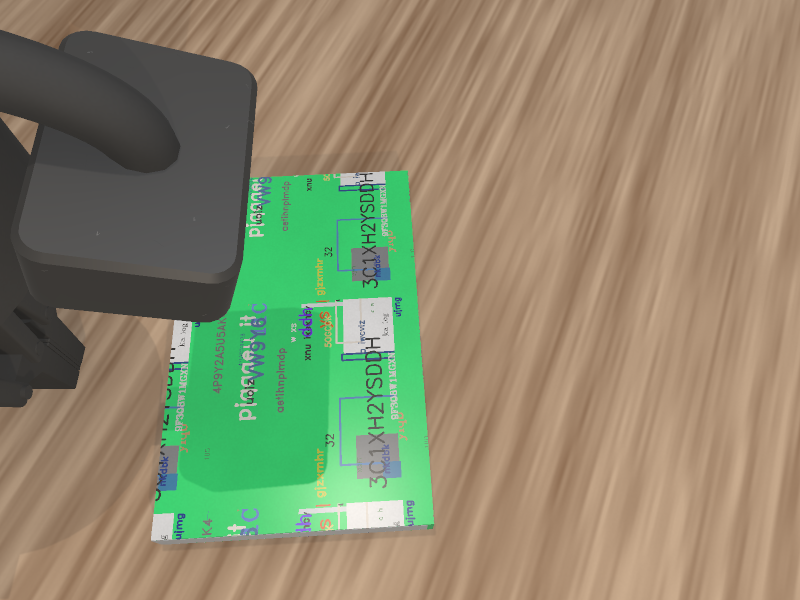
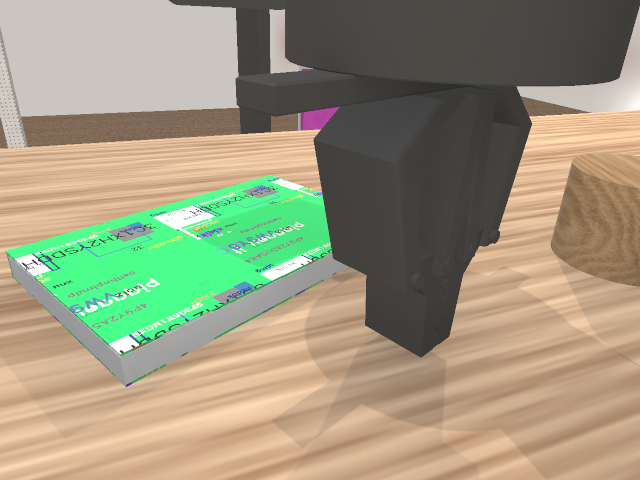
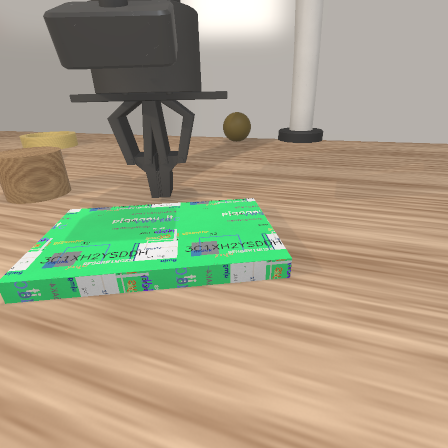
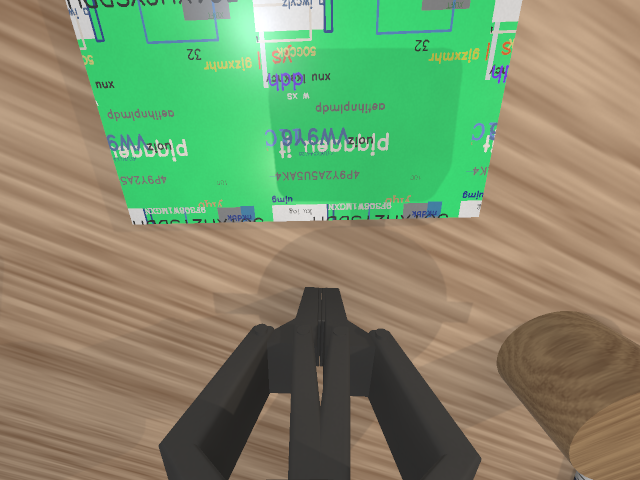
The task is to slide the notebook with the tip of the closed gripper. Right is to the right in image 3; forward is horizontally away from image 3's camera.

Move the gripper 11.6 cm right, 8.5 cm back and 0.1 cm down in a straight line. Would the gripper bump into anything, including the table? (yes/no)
yes
